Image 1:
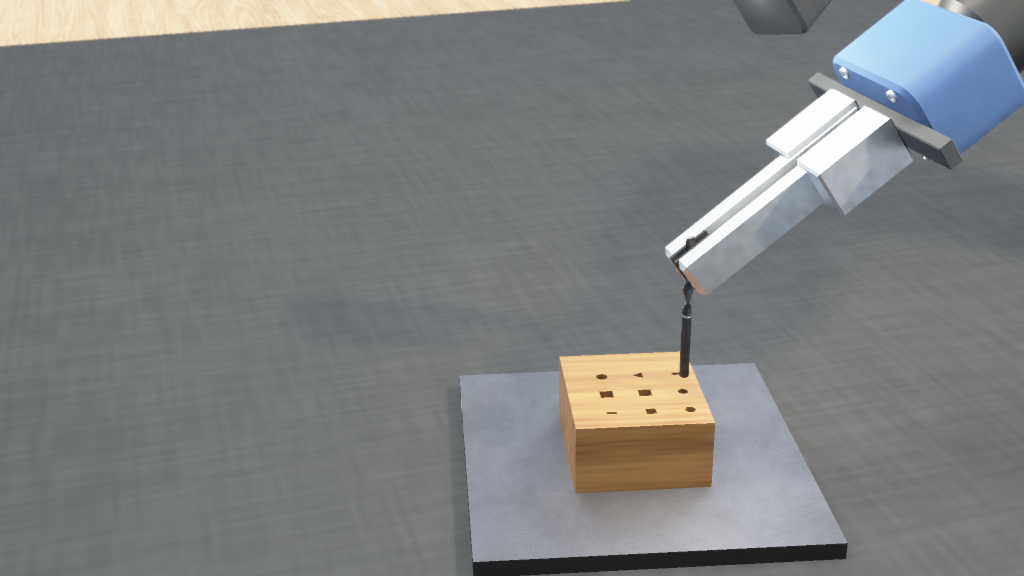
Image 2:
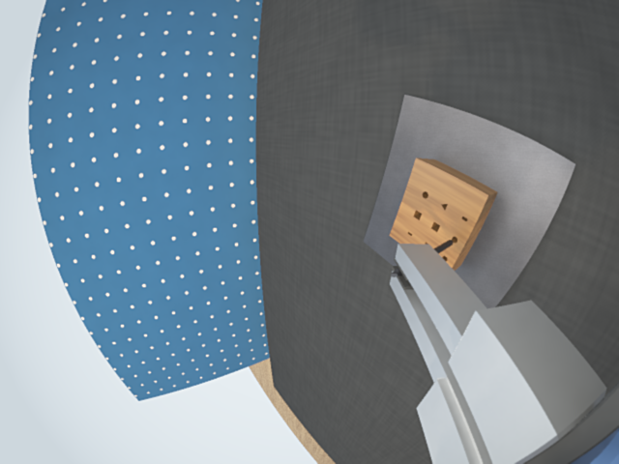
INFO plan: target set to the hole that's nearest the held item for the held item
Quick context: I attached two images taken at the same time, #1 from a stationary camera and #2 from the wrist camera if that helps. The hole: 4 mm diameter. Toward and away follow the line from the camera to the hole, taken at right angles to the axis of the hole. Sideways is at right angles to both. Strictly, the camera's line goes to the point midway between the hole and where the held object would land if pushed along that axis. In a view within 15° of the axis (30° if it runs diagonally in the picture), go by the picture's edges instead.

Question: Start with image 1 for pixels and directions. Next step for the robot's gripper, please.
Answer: It's lined up and straight, so guide it straight in.
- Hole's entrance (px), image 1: (683, 391)
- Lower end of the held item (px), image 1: (683, 376)
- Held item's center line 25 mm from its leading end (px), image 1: (686, 318)
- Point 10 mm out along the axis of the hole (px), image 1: (684, 368)
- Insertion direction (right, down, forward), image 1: [0.01, 0.91, 0.41]
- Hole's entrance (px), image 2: (454, 239)
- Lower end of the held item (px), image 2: (450, 242)
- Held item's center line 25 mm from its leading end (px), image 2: (431, 253)
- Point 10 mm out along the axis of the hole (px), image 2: (448, 243)
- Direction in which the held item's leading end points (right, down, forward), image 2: [0.82, -0.20, 0.54]
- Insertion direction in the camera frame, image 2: [0.82, -0.20, 0.54]
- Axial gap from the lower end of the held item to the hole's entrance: 6.6 mm
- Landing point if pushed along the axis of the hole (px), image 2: (454, 239)
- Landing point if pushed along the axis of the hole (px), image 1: (683, 391)
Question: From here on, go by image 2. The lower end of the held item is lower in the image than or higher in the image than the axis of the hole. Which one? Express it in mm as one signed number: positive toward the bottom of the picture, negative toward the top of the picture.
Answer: 0.0
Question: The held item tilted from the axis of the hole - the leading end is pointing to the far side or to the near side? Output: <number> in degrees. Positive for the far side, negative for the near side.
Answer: 0
